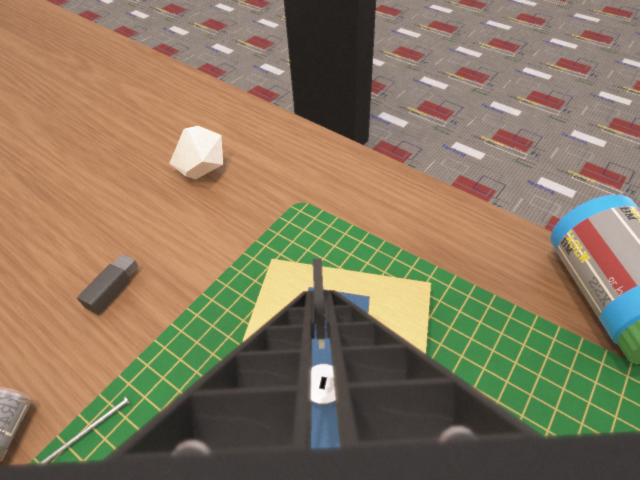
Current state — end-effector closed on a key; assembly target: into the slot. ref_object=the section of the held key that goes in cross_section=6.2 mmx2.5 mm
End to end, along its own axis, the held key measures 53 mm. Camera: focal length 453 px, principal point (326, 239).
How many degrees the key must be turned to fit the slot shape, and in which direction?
14° clockwise
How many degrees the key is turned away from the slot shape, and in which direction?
14° counterclockwise
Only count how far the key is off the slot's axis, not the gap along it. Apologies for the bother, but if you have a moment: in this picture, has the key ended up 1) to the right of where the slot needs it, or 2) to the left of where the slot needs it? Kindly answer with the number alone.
1
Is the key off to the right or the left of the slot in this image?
The right
